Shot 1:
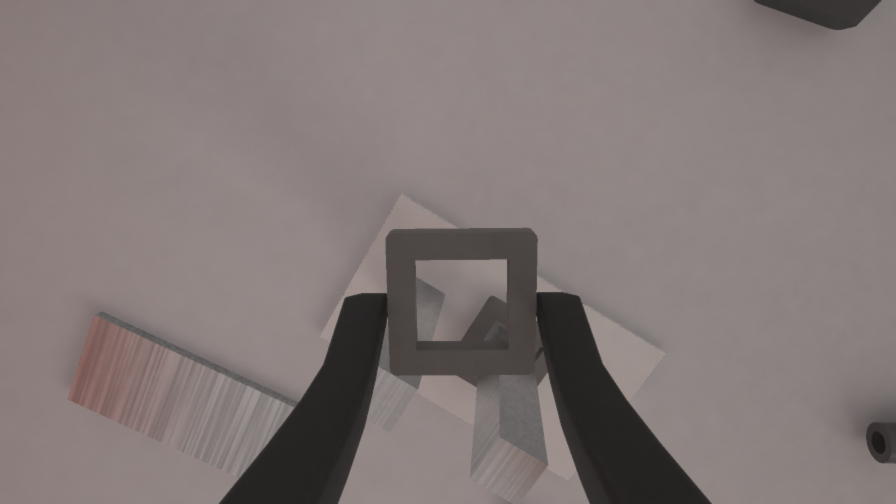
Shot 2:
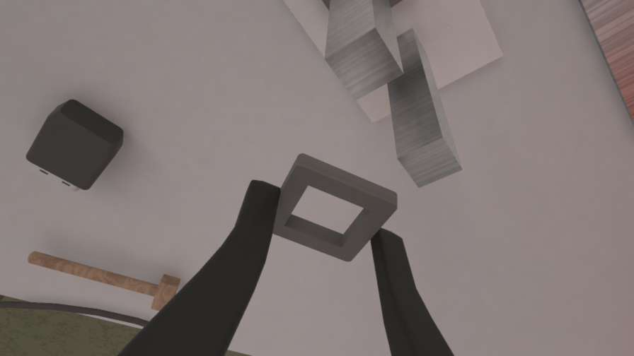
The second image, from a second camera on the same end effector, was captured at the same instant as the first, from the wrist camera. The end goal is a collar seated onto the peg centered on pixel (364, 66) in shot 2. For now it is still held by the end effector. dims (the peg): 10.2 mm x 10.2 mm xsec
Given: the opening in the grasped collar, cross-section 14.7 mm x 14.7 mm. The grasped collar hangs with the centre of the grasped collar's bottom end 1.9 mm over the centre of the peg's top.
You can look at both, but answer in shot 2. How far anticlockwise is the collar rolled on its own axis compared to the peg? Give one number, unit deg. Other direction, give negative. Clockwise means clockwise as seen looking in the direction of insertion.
31

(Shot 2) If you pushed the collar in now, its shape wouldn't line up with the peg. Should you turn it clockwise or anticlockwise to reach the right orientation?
Turn it clockwise.

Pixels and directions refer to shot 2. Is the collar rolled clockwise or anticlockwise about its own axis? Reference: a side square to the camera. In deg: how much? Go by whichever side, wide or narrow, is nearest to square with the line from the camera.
18° clockwise

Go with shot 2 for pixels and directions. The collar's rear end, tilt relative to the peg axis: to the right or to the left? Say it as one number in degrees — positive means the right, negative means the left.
-4

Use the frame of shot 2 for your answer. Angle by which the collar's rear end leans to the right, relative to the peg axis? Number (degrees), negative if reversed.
-4

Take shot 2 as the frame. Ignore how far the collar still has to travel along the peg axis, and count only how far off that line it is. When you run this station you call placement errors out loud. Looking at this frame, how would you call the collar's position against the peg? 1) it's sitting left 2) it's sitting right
1

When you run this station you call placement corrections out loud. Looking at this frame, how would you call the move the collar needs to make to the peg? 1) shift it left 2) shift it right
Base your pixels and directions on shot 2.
2

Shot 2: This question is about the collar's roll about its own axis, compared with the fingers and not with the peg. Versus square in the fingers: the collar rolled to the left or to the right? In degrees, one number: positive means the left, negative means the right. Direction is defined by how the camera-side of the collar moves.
0

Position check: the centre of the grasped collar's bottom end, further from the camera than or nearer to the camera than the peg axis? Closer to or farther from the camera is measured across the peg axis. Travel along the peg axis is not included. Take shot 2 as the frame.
Further
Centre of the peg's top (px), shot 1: [508, 472]
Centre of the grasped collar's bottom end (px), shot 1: [461, 298]
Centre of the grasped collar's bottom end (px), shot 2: [328, 205]
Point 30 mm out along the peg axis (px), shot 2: [371, 182]
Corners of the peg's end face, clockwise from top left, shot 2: [324, 59], [375, 27], [403, 74], [355, 101]
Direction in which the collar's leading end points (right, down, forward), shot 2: [0.14, -0.67, 0.73]
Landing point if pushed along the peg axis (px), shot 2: [328, 199]
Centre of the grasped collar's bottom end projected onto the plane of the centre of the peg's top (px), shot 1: [462, 294]
